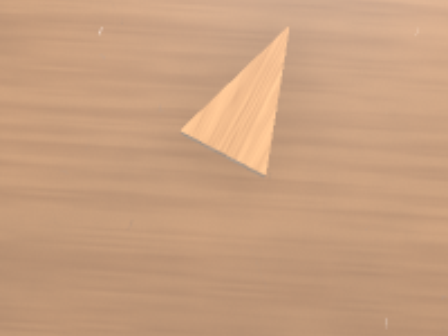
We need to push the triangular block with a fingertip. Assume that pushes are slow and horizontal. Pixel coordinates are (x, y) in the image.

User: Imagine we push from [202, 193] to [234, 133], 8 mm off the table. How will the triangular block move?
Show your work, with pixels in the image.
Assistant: In the image, it goes mostly up.
The center of mass is at [244, 112].
The push's line passes through the center of mass.
Pushing up, through the center of mass, slides it with almost no turn.
Answer: It slides along with almost no turn.
